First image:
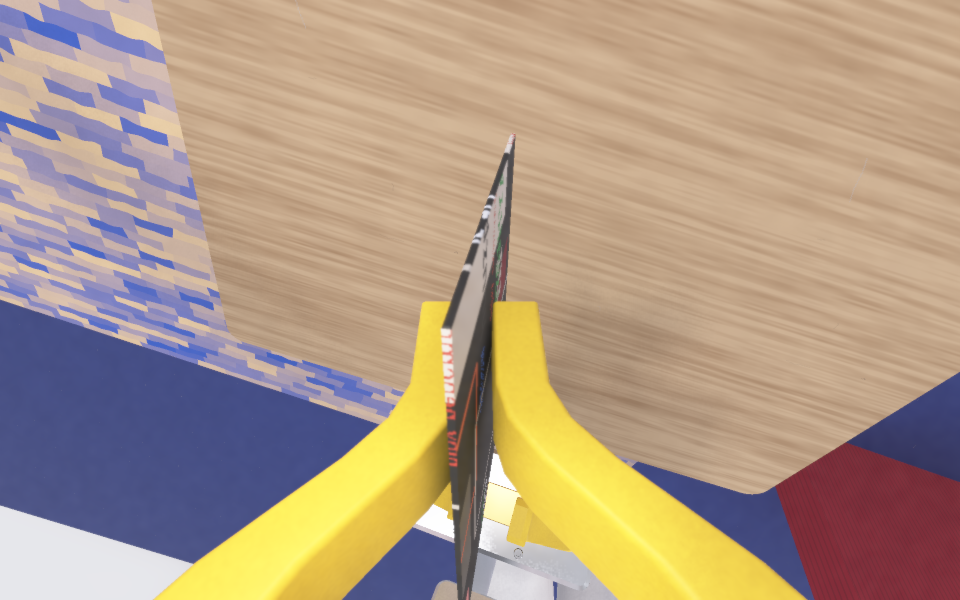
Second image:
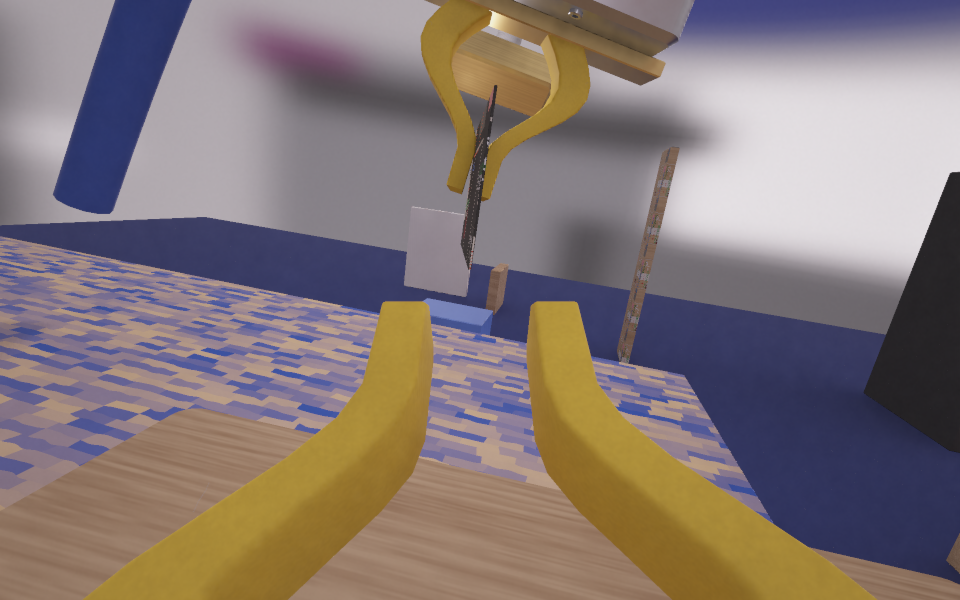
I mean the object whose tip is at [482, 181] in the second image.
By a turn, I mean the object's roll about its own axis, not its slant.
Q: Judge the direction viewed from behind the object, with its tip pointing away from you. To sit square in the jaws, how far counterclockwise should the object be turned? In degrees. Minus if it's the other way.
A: +10
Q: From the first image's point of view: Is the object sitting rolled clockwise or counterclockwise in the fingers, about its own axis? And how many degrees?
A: Clockwise, 10°
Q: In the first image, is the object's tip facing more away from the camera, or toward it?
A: Away
